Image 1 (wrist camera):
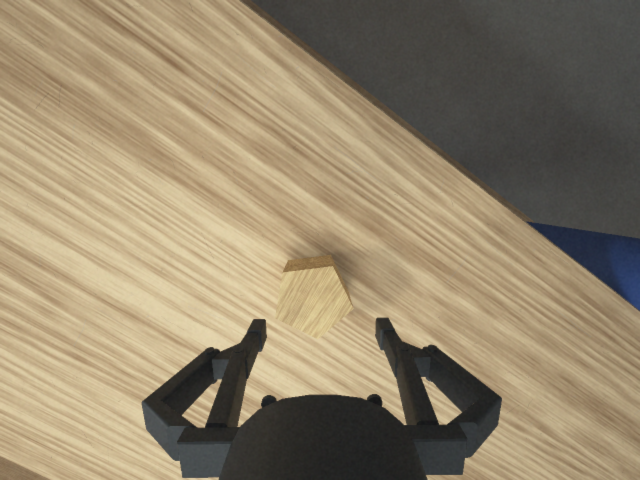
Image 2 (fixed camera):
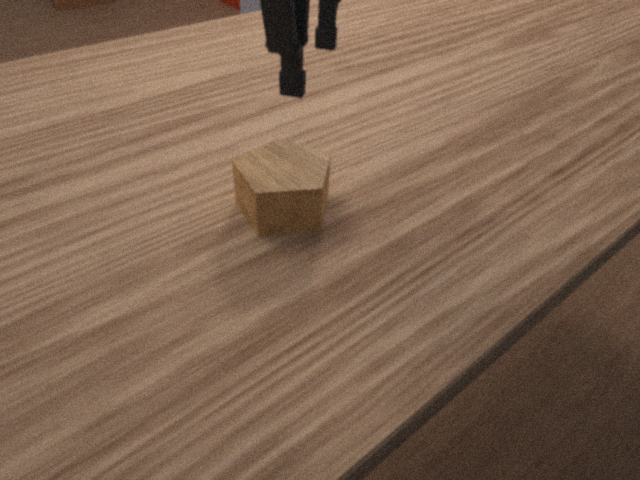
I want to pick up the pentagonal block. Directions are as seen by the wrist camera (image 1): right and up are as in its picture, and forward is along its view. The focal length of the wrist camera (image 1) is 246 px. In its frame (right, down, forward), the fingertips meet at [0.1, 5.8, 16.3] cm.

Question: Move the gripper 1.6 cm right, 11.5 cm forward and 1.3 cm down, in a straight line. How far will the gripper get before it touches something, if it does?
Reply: About 9.2 cm
